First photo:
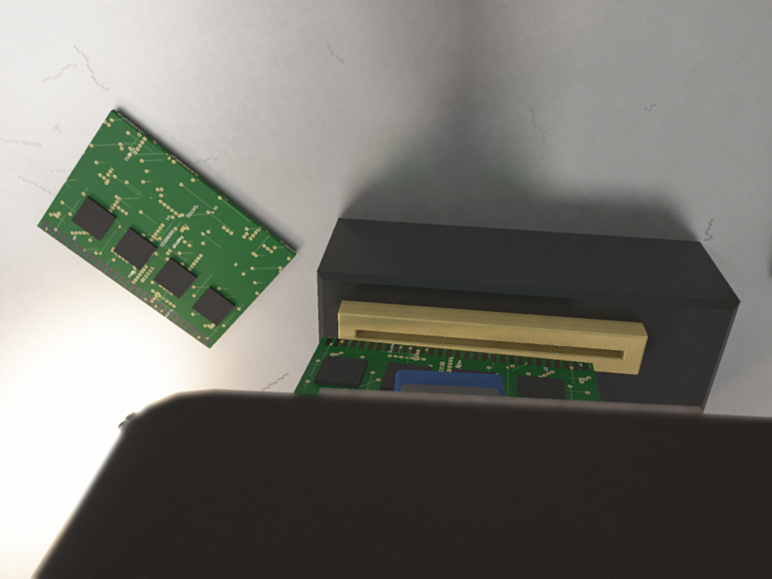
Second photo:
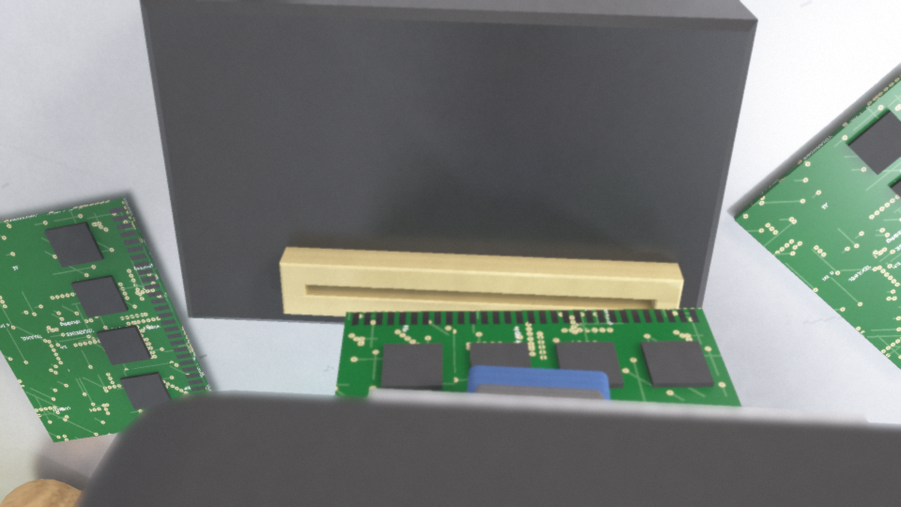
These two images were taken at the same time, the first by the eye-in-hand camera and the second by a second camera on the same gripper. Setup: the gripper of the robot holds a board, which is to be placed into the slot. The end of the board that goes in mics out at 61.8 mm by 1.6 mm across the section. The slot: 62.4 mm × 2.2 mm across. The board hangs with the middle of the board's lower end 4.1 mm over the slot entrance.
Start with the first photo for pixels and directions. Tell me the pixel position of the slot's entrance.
[487, 344]

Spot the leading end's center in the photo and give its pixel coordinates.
[453, 351]

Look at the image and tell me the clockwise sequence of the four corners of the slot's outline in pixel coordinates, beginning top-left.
[357, 330], [623, 351], [621, 359], [357, 338]

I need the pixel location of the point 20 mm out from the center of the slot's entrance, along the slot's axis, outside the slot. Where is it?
[490, 398]

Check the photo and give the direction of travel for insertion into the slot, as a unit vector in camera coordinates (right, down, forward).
[0.11, -0.50, 0.86]

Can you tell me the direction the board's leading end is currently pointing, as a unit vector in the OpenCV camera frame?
[0.17, -0.41, 0.89]

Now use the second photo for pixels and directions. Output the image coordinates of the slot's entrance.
[479, 298]

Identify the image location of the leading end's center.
[524, 312]

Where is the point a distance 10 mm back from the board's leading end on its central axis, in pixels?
[529, 350]

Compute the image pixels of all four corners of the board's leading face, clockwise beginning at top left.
[352, 310], [696, 307], [694, 314], [352, 318]

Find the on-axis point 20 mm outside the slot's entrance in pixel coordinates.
[476, 366]

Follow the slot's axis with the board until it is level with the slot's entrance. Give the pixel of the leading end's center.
[523, 300]

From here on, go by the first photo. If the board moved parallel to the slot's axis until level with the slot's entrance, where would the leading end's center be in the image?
[453, 341]

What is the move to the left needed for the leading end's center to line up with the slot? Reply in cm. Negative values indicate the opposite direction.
-0.79

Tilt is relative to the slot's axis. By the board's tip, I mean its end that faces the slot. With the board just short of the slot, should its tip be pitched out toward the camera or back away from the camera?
Out toward the camera

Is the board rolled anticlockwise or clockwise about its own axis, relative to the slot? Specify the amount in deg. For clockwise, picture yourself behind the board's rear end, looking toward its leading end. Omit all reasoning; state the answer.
anticlockwise, 1.2°

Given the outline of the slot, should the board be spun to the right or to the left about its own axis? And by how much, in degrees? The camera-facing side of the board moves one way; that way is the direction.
right, 1.2°

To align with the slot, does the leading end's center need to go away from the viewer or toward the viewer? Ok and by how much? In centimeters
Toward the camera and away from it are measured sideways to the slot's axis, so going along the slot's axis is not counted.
away, 0.07 cm

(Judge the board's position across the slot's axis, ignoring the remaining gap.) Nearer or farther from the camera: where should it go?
farther
